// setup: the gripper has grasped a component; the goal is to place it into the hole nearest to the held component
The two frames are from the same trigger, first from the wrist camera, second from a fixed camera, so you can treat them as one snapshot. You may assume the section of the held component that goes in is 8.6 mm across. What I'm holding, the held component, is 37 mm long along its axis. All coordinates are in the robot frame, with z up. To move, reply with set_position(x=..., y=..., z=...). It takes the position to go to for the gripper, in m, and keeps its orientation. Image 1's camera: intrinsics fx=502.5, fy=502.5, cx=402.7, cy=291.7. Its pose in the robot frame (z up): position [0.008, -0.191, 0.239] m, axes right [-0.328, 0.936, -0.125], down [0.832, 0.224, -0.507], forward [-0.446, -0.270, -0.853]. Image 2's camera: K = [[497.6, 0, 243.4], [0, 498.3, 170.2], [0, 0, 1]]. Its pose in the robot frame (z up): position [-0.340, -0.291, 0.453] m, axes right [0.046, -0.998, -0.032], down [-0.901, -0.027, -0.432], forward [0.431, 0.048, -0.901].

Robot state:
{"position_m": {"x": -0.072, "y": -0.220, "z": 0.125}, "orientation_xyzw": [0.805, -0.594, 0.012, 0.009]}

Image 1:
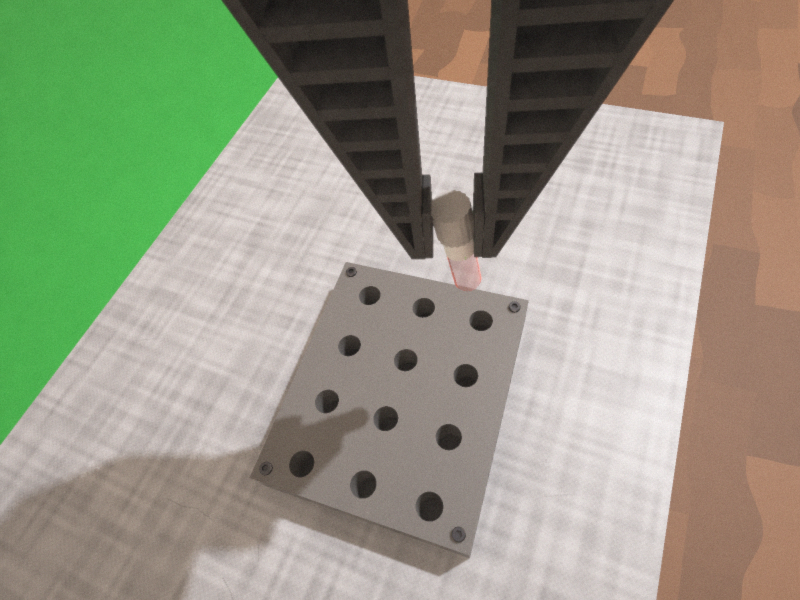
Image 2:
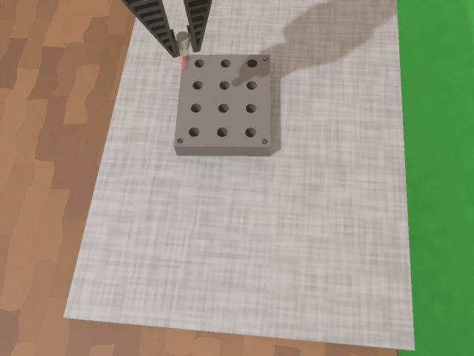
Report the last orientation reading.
[0.805, -0.594, 0.012, 0.009]
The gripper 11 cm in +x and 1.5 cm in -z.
set_position(x=0.038, y=-0.220, z=0.110)
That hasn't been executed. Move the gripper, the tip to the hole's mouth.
set_position(x=-0.068, y=-0.221, z=0.051)
